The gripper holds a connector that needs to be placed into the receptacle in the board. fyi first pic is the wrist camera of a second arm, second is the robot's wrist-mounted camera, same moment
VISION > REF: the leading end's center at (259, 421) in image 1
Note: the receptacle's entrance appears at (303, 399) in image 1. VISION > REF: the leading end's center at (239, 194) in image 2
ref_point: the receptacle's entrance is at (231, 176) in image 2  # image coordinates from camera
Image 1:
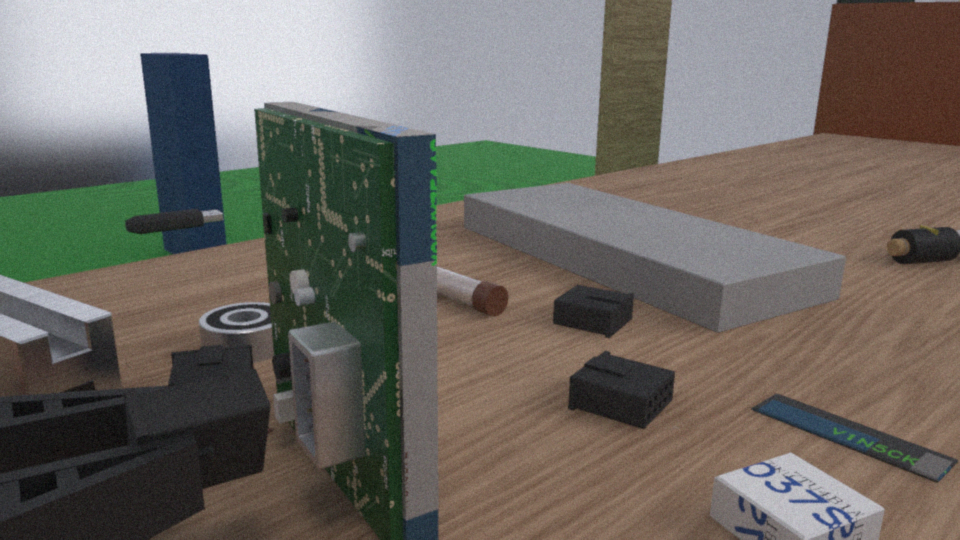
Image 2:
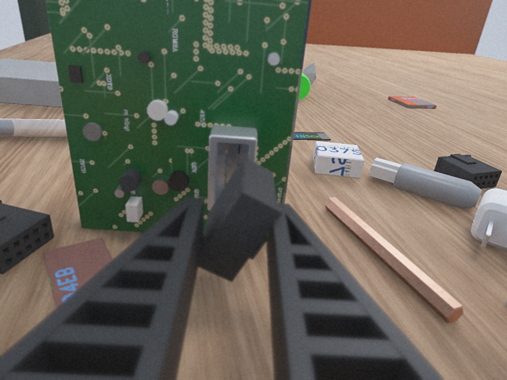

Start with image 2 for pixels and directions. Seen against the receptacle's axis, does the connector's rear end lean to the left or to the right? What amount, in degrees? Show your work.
Leading end at (239, 194)
20 mm back along its center line: (237, 229)
If it were straight, that would be at (237, 229)
The difference has a component of 0.0 px to the right
At about 3.73 px/mm, that's 0.0 / 3.73 = 0.0 mm
Its rear end leans asin(0.0 / 20) = 0° that way
Answer: 0°
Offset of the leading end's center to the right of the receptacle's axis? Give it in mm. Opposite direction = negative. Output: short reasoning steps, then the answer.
Leading end at (239, 194), receptacle at (231, 176)
Gap along the axis ≈ 11.0 mm
Pushed straight in, it lands at (240, 179)
Its miss has a component of 9.5 px to the right
Scale that way ≈ 2.92 px/mm
Offset = 9.5 / 2.92 = 3.3 mm
Answer: 3.3
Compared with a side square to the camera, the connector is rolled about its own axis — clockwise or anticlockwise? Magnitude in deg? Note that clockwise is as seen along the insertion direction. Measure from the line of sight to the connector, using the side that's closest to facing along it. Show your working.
Across its leading end, its midline runs from (224, 186) to (254, 202)
Square to the camera, that would run from (222, 193) to (256, 195)
So it's rolled about 27° clockwise
Answer: clockwise, 27°
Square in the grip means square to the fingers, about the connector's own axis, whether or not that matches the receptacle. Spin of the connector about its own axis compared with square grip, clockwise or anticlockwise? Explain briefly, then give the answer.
Across its leading end, its midline runs from (224, 186) to (254, 202)
Square in the fingers, that would run from (222, 193) to (256, 195)
So it's rolled about 26° clockwise
Answer: clockwise
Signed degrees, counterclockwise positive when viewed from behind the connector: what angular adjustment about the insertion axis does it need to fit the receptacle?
+26
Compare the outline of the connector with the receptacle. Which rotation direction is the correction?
Counterclockwise
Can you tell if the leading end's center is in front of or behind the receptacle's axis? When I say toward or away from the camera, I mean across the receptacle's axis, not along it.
behind
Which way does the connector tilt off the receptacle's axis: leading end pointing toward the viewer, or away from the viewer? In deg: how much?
0°
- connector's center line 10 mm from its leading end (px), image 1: (211, 433)
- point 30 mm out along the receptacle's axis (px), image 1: (162, 434)
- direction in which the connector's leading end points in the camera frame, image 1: [0.84, -0.16, 0.51]
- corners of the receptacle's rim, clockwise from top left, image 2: (215, 141), (250, 144), (245, 208), (213, 206)
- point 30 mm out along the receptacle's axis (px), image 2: (225, 223)
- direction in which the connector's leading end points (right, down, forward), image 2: [-0.01, -0.45, 0.89]
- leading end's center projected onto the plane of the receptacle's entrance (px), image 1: (308, 408)
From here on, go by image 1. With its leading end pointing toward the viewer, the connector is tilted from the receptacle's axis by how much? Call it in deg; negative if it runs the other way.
0
